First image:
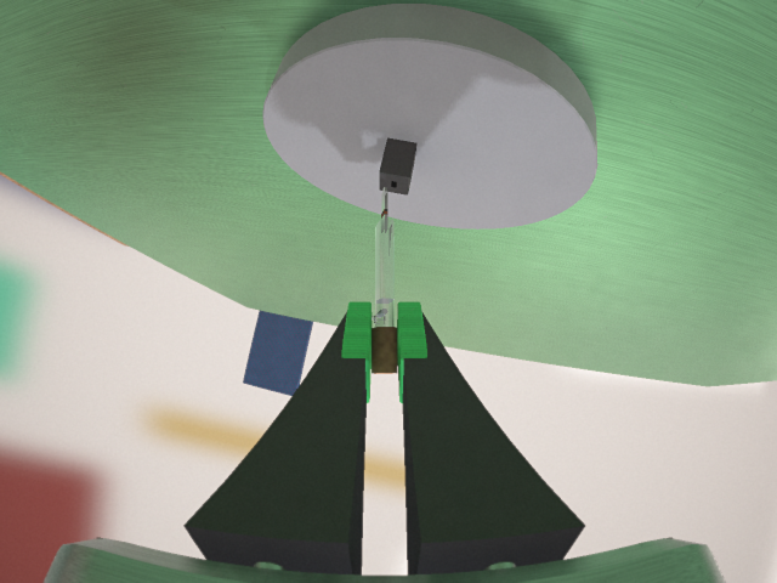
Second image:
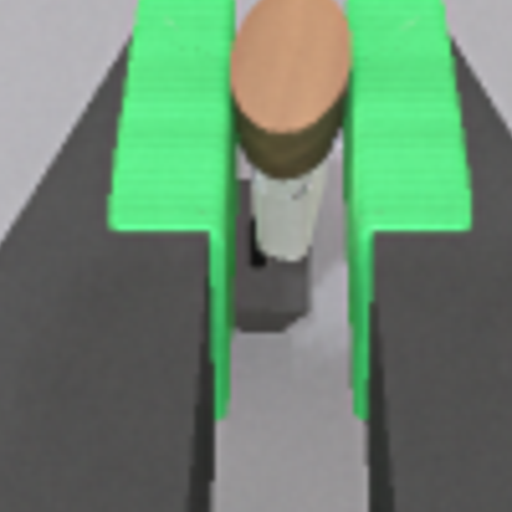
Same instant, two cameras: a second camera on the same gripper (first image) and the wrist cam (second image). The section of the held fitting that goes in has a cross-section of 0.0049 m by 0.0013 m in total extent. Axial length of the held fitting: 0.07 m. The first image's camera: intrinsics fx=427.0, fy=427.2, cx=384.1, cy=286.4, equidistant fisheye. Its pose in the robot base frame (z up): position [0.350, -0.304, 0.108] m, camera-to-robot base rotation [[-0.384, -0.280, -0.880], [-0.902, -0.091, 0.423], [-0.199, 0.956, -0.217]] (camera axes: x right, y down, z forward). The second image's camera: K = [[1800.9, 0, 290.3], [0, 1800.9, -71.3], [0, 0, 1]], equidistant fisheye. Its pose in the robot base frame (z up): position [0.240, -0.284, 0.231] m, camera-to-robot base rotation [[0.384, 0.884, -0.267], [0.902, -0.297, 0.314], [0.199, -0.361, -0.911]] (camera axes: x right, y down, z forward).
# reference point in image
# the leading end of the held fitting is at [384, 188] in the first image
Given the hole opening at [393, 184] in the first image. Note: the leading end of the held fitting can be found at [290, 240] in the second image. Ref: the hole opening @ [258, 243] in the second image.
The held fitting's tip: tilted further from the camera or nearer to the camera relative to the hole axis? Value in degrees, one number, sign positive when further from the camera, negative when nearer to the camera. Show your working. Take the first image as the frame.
If it were straight, the held fitting would be seen about 65° from end-on
It's seen about 64° from end-on
Its back end leans 65 - 64 = 1° nearer to the camera, so its tip points further from the camera
=> 1
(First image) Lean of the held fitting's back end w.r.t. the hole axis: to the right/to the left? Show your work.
Tip at [384, 188]
50 mm back along its center line: [384, 316]
If it were straight, that would be at [356, 314]
The difference has a component of 27.8 px to the right
At about 2.82 px/mm, that's 27.8 / 2.82 = 9.9 mm
Its back end leans asin(9.9 / 50) = 11° that way, so its tip points to the left
=> right
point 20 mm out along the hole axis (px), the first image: [383, 231]
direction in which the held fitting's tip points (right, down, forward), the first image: [0.00, -0.97, 0.23]
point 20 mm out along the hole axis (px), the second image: [294, 205]
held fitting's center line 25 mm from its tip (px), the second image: [290, 191]
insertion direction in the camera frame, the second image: [-0.20, 0.36, 0.91]
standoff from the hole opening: 2.2 mm
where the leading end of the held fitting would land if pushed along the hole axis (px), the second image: [287, 244]
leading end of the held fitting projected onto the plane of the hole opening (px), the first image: [385, 183]
